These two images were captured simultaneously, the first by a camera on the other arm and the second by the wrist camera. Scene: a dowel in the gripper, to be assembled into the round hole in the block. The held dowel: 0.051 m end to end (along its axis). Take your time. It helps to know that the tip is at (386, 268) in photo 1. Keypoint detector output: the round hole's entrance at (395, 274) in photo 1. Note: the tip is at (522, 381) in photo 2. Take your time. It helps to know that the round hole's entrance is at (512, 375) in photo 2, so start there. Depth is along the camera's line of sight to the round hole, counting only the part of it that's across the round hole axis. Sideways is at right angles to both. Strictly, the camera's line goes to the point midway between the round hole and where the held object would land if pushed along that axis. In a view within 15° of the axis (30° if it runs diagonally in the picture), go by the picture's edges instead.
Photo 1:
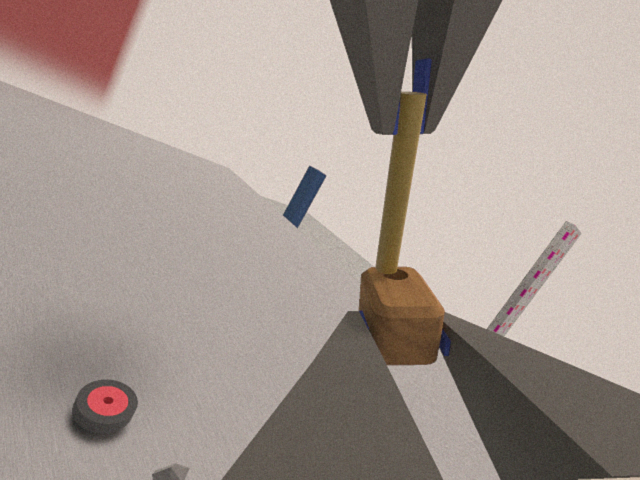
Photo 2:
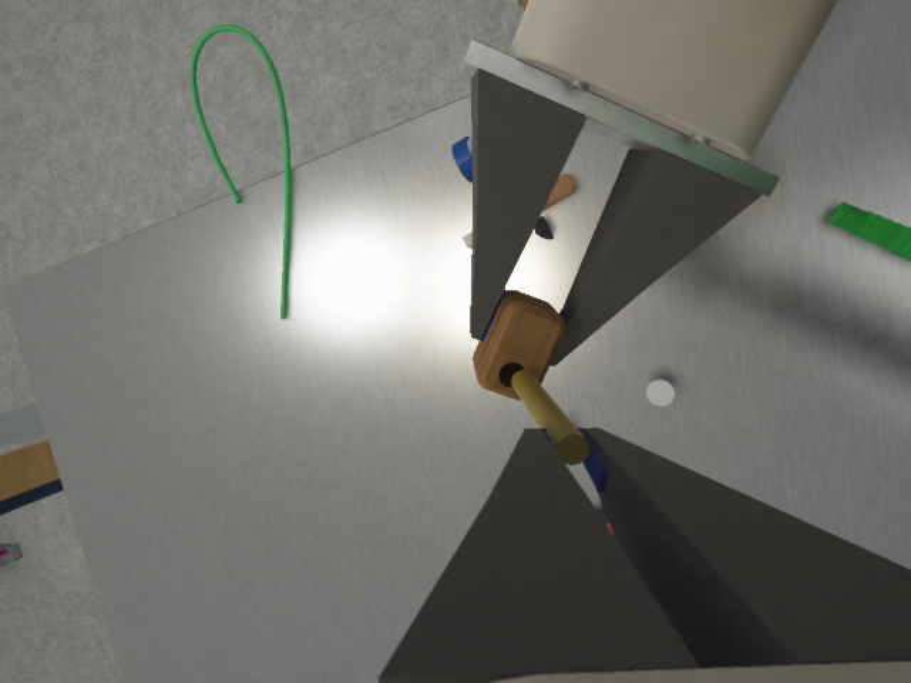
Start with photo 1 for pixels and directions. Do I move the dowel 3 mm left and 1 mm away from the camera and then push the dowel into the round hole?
Not yet. That move goes the wrong way. Tilt the dowel's back end 2.9 degrees left and 6.1 degrees away from the camera, pivoting on its tip. Move the dowel 3 mm right and 1 mm away from the camera. Then push it straight in.
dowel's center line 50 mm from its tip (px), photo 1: (412, 96)
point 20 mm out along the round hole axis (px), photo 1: (401, 212)
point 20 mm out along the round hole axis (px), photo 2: (524, 403)
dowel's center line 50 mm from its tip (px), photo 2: (571, 447)
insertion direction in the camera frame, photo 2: [-0.06, -0.31, 0.95]
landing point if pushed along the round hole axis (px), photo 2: (521, 378)
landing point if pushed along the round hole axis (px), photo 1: (385, 274)
